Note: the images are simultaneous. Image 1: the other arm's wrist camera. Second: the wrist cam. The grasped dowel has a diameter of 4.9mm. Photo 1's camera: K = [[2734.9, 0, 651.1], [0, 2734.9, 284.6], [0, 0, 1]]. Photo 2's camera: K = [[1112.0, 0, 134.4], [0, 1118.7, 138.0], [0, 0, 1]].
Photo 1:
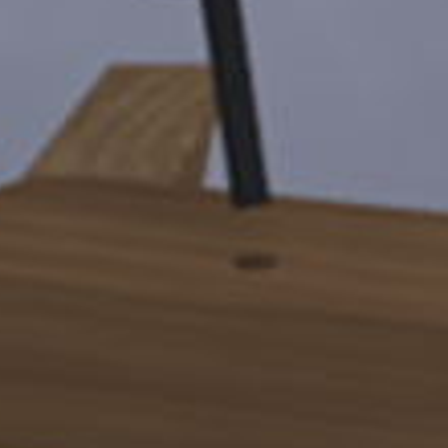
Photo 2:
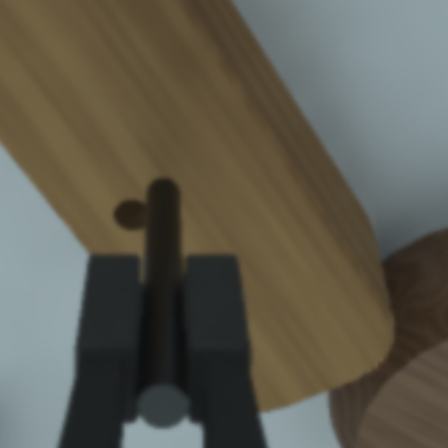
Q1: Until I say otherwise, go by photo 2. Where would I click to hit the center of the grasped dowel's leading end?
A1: [163, 193]
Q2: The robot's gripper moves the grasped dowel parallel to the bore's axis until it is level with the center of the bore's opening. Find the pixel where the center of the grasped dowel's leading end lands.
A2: [163, 176]
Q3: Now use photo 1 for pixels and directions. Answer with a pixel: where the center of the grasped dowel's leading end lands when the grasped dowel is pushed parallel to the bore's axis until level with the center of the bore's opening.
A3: [253, 238]
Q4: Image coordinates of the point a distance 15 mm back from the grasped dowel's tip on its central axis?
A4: [232, 82]
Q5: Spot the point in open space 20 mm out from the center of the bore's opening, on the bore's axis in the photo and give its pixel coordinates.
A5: [248, 101]
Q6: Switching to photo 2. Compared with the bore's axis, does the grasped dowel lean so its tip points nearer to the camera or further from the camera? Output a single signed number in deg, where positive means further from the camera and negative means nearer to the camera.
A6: +13
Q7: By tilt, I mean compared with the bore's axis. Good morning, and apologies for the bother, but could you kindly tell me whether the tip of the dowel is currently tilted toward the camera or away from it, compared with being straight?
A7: Away
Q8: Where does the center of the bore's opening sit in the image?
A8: [132, 215]
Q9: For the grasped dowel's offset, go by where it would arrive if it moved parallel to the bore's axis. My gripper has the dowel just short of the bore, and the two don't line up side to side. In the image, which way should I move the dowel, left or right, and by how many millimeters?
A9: Left, 4.2 mm
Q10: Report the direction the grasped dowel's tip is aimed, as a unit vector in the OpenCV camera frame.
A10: [0.02, -0.33, 0.94]
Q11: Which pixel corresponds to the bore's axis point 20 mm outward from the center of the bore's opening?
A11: [125, 305]
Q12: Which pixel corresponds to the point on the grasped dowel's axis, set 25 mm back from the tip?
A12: [163, 274]
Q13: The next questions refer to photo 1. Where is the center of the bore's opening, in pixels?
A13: [255, 262]
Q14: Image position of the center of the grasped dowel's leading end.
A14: [251, 205]
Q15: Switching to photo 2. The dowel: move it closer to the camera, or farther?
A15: Farther
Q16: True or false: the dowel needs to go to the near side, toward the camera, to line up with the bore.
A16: False
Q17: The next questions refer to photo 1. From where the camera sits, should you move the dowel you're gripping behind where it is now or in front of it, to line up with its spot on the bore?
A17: In front
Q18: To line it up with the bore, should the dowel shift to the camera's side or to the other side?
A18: the camera's side
